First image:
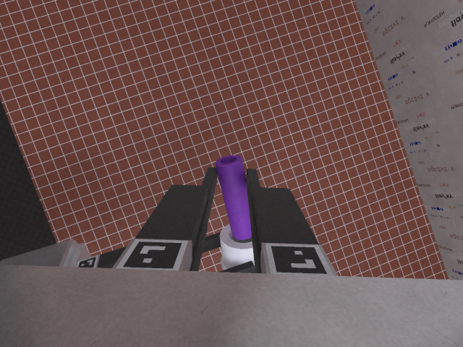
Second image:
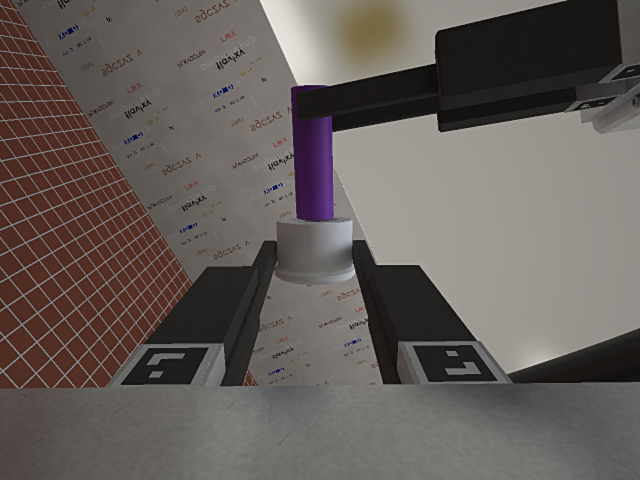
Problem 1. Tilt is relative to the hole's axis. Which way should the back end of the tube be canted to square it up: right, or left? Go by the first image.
It should be canted right.
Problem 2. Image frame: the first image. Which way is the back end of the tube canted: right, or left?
It's canted left.
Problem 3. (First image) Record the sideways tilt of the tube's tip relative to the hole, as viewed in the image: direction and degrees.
Right, 7°
